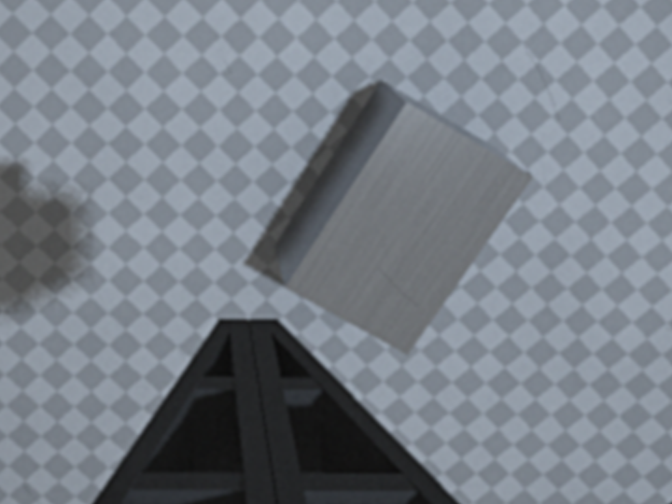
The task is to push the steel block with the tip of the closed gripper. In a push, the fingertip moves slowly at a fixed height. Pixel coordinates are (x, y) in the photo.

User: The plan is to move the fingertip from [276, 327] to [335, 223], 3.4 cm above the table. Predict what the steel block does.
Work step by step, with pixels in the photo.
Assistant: In the photo, it goes mostly up.
The center of mass is at [394, 213]. Projected to the push's height, it's at [403, 227].
The push's line passes left of the center of mass.
Pushing up, left of the center of mass, turns it clockwise.
Answer: It slides, and turns clockwise by about 25° (seen from above).
